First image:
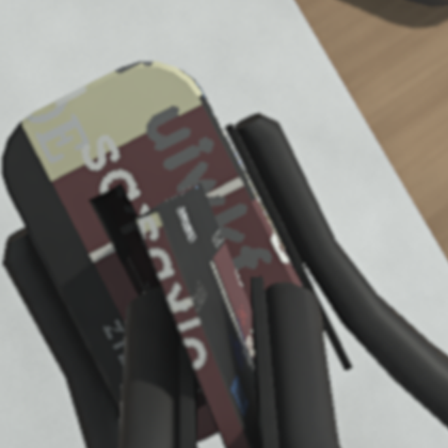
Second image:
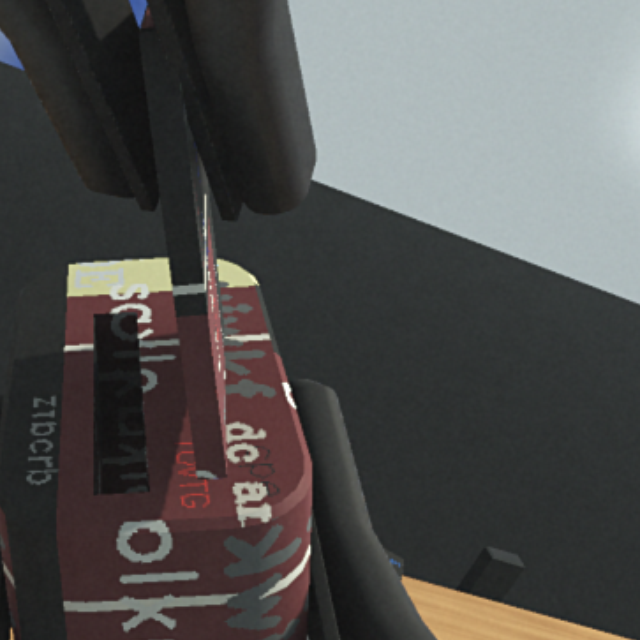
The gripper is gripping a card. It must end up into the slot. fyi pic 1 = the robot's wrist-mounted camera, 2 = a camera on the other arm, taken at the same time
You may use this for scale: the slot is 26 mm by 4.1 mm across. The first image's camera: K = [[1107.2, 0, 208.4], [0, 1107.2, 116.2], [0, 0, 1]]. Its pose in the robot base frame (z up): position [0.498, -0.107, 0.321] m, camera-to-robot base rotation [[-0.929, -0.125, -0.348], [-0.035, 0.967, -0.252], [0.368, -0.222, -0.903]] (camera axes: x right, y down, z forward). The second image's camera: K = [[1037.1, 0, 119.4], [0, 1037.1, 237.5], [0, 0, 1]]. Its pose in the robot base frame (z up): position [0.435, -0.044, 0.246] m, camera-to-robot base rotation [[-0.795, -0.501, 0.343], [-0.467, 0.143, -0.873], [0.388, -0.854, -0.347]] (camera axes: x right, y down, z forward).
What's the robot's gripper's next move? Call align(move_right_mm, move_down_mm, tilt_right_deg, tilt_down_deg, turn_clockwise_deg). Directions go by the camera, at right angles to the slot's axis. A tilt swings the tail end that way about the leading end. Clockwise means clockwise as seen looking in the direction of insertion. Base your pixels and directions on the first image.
align(-8.1, 1.1, 6, 1, -6)

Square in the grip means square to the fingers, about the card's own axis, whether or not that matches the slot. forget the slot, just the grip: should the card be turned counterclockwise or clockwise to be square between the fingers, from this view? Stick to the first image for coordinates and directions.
clockwise

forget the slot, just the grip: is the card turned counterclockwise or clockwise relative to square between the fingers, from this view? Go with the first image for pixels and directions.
counterclockwise
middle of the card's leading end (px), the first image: (233, 289)
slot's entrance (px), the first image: (159, 296)
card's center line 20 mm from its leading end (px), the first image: (215, 325)
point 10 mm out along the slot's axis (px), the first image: (155, 315)
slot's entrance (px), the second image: (117, 391)
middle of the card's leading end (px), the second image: (212, 390)
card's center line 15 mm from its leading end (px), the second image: (191, 219)
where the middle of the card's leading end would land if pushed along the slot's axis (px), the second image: (212, 404)
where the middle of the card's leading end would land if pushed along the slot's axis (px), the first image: (232, 286)
